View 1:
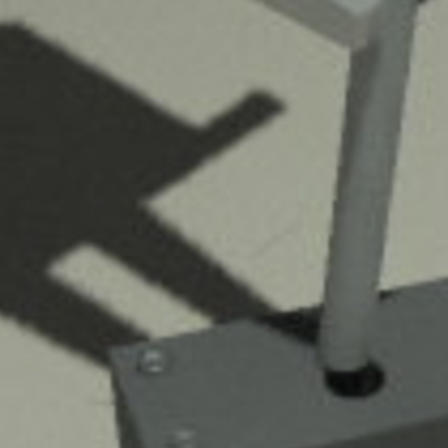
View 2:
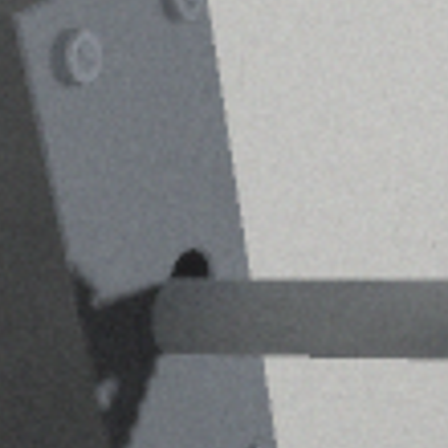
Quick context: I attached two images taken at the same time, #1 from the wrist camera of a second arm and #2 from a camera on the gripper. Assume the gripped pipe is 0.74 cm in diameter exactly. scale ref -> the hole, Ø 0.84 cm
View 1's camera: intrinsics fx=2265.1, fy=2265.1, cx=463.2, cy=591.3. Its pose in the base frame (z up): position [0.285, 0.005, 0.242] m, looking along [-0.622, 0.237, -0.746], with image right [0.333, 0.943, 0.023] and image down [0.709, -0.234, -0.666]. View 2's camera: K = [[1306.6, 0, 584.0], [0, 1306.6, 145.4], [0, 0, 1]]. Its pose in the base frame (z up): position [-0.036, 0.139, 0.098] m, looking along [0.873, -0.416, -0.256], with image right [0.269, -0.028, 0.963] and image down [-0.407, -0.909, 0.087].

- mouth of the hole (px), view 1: (354, 376)
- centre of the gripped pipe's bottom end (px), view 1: (342, 353)
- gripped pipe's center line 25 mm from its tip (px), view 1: (360, 213)
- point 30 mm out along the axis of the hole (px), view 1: (351, 204)
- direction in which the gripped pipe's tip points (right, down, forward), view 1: [-0.13, 0.66, 0.74]
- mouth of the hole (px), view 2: (191, 290)
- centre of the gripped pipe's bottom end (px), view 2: (173, 316)
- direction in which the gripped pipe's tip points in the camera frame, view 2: [-0.96, 0.02, 0.26]
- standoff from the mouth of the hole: 0.1 cm
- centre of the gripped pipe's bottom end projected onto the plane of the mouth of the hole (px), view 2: (168, 315)
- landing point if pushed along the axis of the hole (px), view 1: (342, 356)
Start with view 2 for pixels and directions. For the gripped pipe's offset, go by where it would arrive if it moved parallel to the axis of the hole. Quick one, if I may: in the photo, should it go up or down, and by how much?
Up, 3 mm
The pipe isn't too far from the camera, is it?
No, it isn't.
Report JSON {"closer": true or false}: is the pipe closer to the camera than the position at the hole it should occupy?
{"closer": true}
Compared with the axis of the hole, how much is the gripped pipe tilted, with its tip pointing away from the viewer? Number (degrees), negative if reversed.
1
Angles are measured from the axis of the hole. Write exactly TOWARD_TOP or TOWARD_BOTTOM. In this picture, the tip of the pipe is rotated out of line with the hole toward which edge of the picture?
TOWARD_BOTTOM
